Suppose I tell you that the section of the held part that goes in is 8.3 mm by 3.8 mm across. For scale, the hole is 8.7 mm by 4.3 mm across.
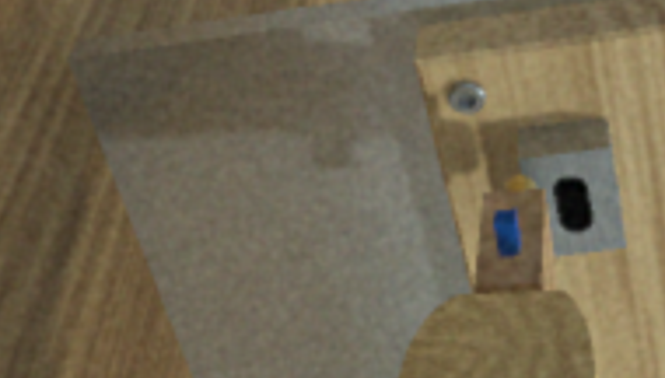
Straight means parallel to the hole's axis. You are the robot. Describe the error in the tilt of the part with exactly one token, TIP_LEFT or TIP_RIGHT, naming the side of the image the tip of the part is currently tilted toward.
TIP_RIGHT

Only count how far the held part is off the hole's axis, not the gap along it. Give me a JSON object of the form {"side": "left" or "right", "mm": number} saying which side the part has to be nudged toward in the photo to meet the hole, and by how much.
{"side": "right", "mm": 6.0}

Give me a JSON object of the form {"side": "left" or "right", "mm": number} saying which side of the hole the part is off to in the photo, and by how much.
{"side": "left", "mm": 6.0}

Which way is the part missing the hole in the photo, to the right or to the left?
It's missing it to the left.

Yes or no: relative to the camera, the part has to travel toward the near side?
No
